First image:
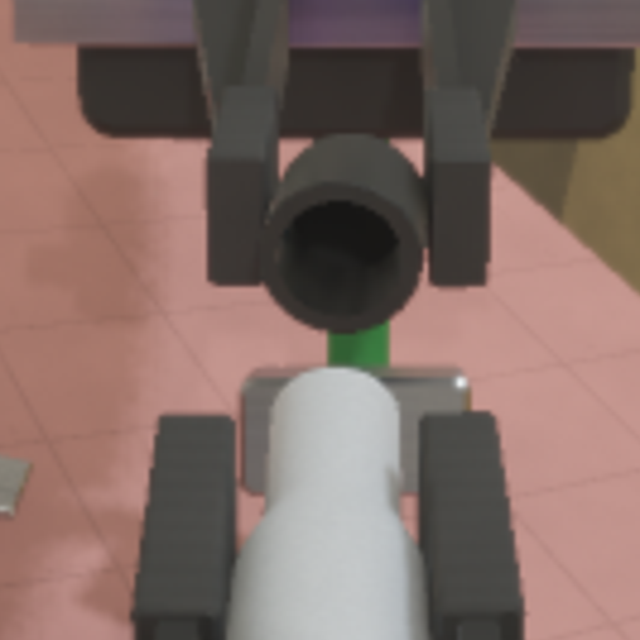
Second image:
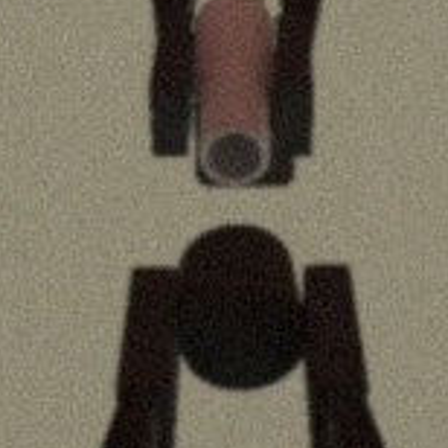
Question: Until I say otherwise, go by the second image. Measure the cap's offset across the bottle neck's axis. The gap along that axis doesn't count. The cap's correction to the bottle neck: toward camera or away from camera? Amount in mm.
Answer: Toward camera, 2.2 mm.
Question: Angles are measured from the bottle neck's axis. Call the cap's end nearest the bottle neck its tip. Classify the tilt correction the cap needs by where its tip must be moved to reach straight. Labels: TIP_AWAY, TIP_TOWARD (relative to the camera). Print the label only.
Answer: TIP_TOWARD
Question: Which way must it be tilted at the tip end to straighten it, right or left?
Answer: right
